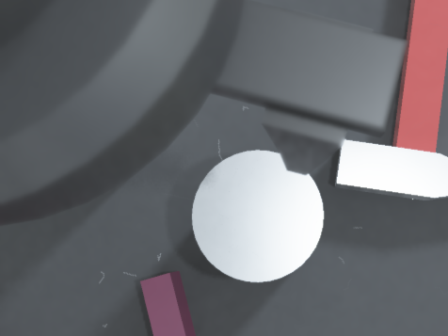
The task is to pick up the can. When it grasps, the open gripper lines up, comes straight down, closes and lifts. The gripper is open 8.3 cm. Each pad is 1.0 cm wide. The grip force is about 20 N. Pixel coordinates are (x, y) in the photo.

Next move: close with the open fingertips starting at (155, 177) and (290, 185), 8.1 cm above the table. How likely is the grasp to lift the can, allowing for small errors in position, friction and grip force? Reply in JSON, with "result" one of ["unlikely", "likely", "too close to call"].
{"result": "unlikely"}
